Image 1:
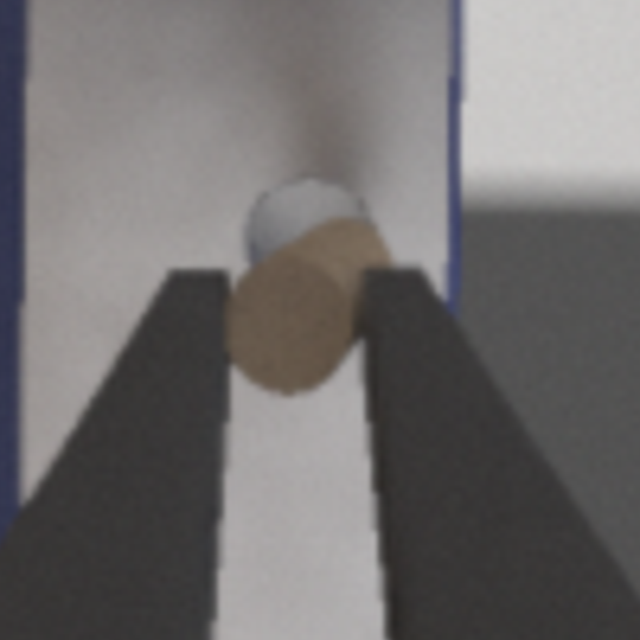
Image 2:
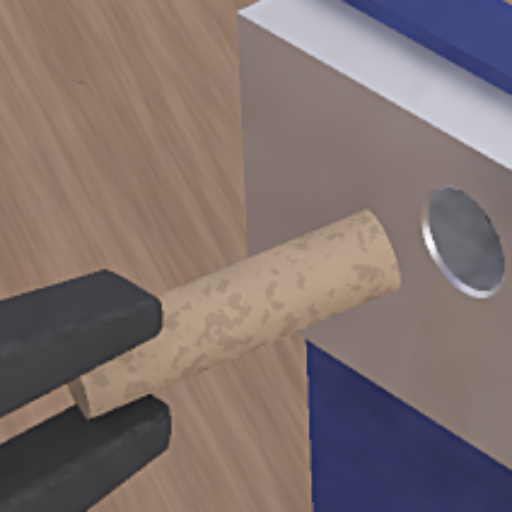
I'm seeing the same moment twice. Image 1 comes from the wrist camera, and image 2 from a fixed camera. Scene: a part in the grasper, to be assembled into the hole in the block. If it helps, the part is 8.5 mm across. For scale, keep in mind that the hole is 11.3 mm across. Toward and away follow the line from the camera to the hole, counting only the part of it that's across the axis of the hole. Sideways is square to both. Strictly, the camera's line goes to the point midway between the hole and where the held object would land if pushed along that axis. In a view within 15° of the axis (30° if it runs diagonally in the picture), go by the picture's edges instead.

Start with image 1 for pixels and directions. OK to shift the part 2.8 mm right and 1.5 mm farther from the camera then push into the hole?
No. That move goes the wrong way. Swing the part's back end 7.3° right and 17.8° farther from the camera, pivoting on its leading end. Shift the part 2.8 mm left and 1.5 mm farther from the camera. Then slide it straight in.

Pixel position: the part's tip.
[343, 272]

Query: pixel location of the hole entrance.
[309, 246]

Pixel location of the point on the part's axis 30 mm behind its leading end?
[293, 319]

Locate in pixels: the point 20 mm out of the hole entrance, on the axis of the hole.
[312, 353]

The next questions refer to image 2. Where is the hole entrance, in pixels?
[462, 241]

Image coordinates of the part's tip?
[381, 249]

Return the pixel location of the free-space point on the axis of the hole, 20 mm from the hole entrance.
[311, 323]

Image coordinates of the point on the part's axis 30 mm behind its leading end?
[100, 366]

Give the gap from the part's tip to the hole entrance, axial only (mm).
9.3 mm

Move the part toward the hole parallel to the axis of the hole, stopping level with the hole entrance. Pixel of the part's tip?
[450, 212]

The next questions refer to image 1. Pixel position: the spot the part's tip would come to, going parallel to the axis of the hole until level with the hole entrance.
[340, 227]

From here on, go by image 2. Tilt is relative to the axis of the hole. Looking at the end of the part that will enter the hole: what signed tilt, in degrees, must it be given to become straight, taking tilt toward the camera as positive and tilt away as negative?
-18.5°

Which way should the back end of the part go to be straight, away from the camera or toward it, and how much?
Toward the camera, 18.5 degrees.
